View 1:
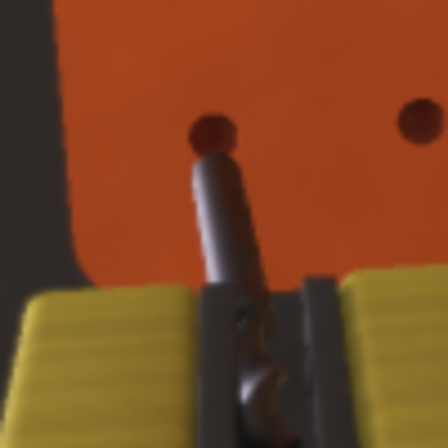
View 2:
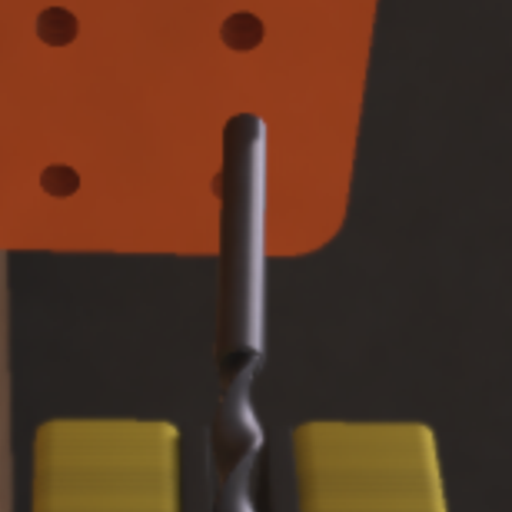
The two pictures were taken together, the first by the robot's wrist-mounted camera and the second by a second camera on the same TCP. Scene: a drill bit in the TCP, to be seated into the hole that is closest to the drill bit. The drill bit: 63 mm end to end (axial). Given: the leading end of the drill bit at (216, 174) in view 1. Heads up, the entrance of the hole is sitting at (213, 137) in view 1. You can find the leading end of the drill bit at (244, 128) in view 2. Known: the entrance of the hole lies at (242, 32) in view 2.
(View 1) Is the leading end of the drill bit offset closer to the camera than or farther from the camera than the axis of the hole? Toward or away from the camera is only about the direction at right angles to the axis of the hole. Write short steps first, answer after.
View 1: leading end at (216, 174), hole at (213, 137)
View 2: leading end at (244, 128), hole at (242, 32)
Let g be the gap along the axis, d the offset away from view 1's camera, and s the offset to the right in view 1
s ≈ 0.0 mm
In view 1 it looks 2.7 mm out along the axis: 0.31 g + 0.95 d = 2.7
In view 2 it looks 7.6 mm out along the axis: 0.53 g - 0.84 d - 0.08 s = 7.6
Solving: g = 12.4 mm, d = -1.2 mm
Final answer: Closer
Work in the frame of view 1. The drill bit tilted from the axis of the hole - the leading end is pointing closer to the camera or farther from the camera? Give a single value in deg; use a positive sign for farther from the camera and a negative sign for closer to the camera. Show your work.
If it were straight, the drill bit would be seen about 19° from end-on
It's seen about 19° from end-on
Its back end leans 19 - 19 = 0°
Final answer: 0
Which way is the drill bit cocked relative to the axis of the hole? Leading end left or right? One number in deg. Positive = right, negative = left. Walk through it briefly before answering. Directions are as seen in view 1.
Leading end at (216, 174)
30 mm back along its center line: (248, 338)
If it were straight, that would be at (229, 342)
The difference has a component of 19.0 px right
At about 17.2 px/mm, that's 19.0 / 17.2 = 1.1 mm
Its back end leans asin(1.1 / 30) = 2° that way, so its leading end points left
Final answer: -2
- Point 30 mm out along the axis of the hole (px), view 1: (225, 283)
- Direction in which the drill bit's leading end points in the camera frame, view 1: [-0.19, -0.25, 0.95]
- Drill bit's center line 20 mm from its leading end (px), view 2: (240, 289)
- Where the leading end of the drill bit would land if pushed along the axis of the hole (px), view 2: (241, 44)
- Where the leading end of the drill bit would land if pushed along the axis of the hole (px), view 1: (212, 121)
